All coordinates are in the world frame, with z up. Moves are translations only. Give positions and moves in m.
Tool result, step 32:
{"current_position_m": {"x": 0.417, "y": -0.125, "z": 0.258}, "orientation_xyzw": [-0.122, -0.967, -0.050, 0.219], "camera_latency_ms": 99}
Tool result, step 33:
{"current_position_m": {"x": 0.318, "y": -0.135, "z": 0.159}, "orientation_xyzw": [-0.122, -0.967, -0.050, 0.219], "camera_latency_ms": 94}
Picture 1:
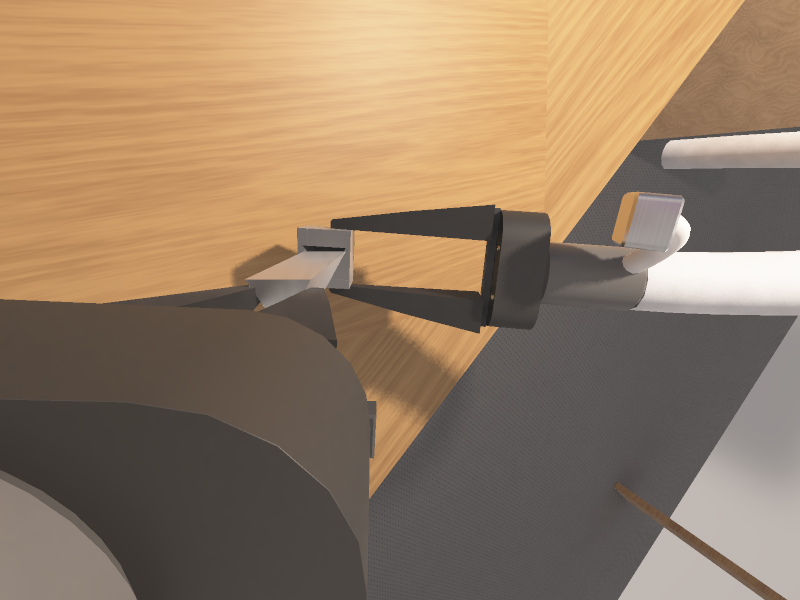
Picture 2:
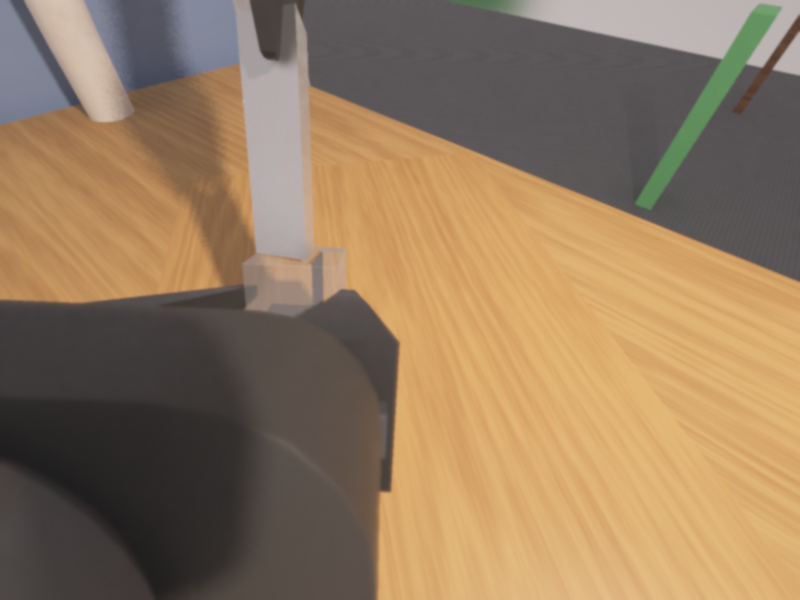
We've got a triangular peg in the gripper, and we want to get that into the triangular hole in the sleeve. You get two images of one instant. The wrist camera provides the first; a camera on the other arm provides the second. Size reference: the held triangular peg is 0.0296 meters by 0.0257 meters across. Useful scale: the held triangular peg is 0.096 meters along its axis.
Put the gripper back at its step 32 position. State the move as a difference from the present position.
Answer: {"x": 0.099, "y": 0.010, "z": 0.099}

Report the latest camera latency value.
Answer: 94 ms

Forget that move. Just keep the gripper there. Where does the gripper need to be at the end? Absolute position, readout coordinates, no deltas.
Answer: {"x": 0.318, "y": -0.135, "z": 0.159}
